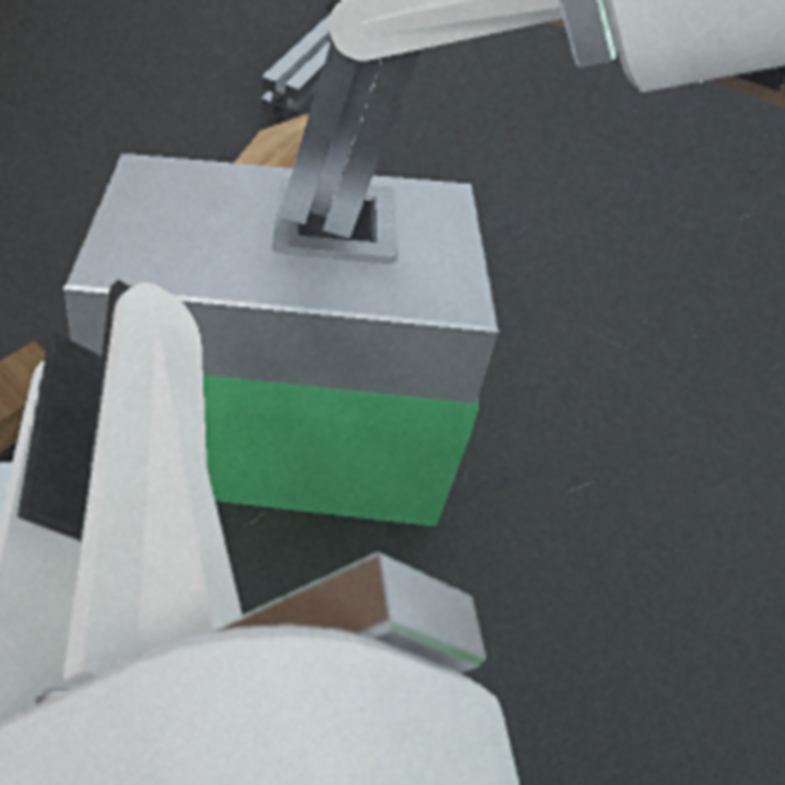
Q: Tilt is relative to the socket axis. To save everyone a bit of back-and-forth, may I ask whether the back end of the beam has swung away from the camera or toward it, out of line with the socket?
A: Toward
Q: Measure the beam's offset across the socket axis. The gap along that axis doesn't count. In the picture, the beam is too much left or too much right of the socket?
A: Too much left
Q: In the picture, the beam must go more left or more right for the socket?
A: More right
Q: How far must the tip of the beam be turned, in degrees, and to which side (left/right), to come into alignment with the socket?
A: 10 degrees, right
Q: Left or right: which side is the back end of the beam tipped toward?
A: Right
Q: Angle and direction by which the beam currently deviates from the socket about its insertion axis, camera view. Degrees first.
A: 7° clockwise
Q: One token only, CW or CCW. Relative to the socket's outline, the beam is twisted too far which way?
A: CW
